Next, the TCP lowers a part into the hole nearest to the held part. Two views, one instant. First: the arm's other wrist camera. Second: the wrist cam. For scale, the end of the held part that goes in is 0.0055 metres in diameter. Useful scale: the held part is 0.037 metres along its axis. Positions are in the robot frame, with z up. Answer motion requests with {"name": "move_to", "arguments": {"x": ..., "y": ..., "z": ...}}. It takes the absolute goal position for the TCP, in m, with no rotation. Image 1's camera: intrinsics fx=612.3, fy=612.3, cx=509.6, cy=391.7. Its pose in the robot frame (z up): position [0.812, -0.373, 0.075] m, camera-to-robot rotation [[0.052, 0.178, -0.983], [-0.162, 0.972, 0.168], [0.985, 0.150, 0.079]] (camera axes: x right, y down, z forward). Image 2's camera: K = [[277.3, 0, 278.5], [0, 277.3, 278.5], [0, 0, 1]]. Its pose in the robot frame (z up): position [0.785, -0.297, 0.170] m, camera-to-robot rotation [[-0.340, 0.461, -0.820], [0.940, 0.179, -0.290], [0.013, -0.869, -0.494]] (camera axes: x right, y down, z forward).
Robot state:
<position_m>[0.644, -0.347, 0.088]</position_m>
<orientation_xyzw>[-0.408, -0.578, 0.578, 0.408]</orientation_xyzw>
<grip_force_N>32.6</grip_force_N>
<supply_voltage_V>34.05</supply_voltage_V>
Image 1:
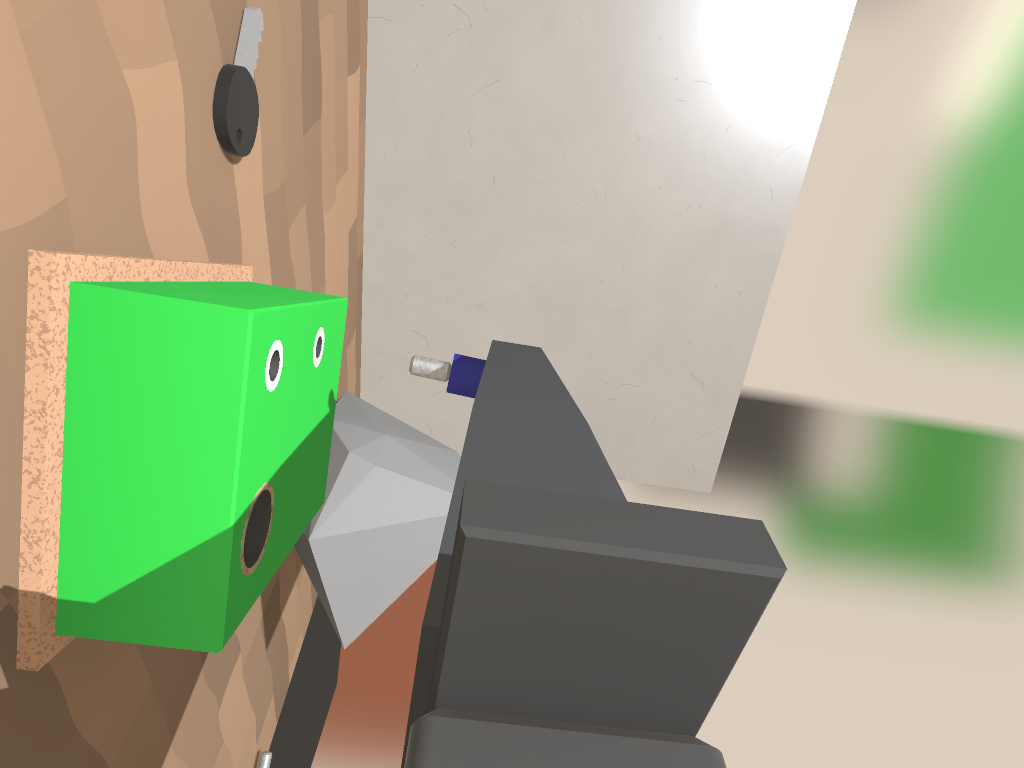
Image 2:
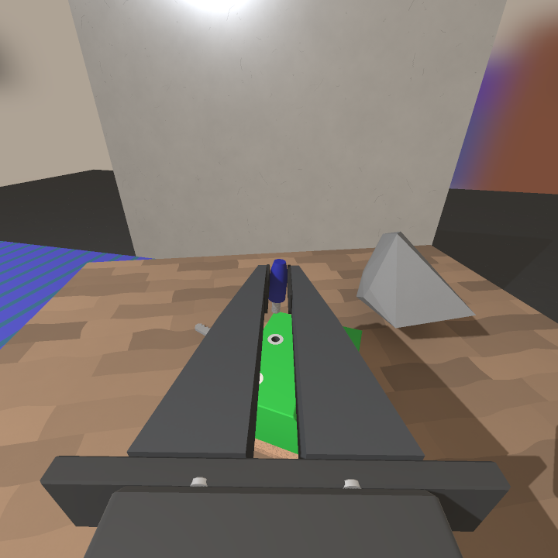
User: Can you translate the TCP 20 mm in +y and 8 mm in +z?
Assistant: {"name": "move_to", "arguments": {"x": 0.644, "y": -0.327, "z": 0.096}}
